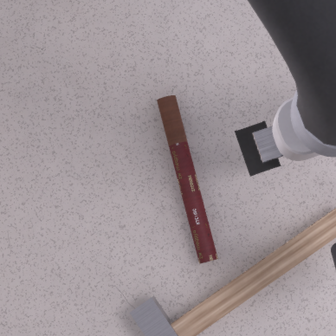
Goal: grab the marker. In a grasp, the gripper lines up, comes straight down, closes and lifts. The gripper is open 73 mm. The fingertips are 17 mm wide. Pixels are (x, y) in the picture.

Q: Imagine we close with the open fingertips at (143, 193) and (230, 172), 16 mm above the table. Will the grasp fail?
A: Yes
